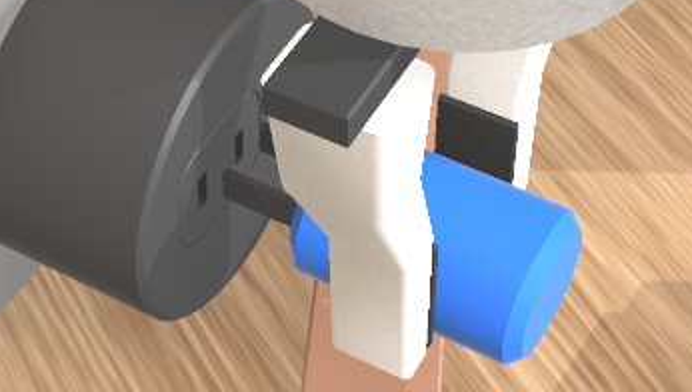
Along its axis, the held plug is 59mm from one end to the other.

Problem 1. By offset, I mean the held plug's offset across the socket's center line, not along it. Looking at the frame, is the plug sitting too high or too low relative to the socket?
Too high
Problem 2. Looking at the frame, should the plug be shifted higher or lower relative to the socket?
Lower
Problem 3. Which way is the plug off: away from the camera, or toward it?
toward
